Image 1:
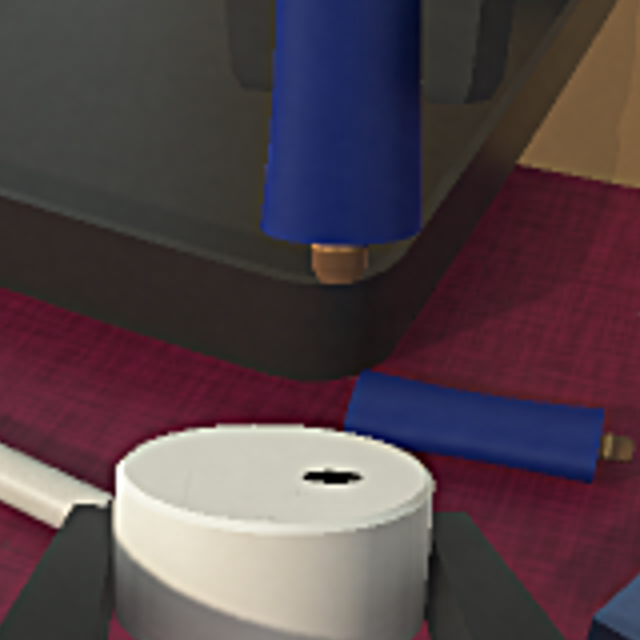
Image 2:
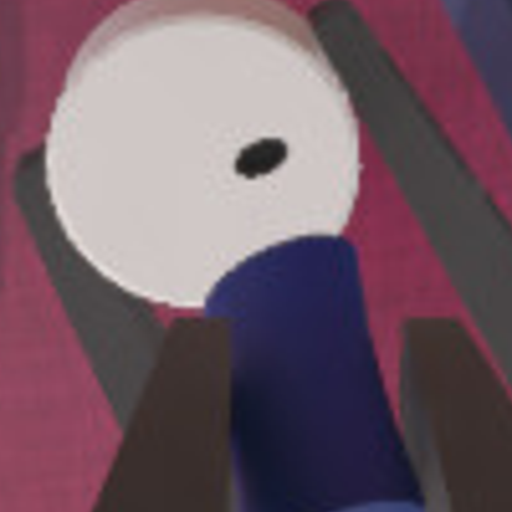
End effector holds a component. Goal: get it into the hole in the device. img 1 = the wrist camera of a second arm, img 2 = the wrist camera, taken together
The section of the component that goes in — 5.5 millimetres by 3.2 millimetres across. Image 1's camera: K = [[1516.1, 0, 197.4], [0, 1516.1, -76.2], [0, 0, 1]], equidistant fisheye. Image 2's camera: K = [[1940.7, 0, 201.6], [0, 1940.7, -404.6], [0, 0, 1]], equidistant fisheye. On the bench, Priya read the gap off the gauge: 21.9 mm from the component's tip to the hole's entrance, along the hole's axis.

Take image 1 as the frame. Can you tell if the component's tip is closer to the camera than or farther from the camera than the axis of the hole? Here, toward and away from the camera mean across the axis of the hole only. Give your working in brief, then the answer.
Image 1: tip at (338,278), hole at (332,477)
Image 2: tip at (273,255), hole at (261,157)
Let g be the gap along the axis, d the offset away from image 1's camera, and s the offset to the right in image 1
s ≈ -0.4 mm
In image 1 it looks 19.6 mm out along the axis: 0.94 g + 0.33 d = 19.6
In image 2 it looks 9.4 mm out along the axis: 0.3 g - 0.89 d - 0.33 s = 9.4
Solving: g = 21.9 mm, d = -3.0 mm
So: closer
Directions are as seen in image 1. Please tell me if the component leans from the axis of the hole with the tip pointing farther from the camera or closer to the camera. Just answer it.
farther
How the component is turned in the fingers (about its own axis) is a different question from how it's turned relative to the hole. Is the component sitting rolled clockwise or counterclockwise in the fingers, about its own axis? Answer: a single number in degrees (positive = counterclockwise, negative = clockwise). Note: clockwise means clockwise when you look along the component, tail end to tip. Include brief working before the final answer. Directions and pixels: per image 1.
Across its tip, its midline runs from (318,279) to (359,278)
Square in the fingers, that would run from (320,274) to (357,283)
So it's rolled about 31° counterclockwise
So: 31
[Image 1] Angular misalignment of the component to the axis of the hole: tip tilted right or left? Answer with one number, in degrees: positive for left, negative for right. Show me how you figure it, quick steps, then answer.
Tip at (338,278)
20 mm back along its center line: (348,86)
If it were straight, that would be at (347,77)
The difference has a component of 1.5 px right
At about 10.42 px/mm, that's 1.5 / 10.42 = 0.1 mm
Its tail end leans asin(0.1 / 20) = 0° that way
So: 0
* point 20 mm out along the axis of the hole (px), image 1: (341,290)
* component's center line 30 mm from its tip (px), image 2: (313,443)
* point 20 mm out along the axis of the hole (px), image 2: (263,219)
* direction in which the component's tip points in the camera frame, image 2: [-0.08, -0.22, 0.97]
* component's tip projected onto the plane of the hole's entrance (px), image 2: (269,184)
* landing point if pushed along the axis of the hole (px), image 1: (328,486)
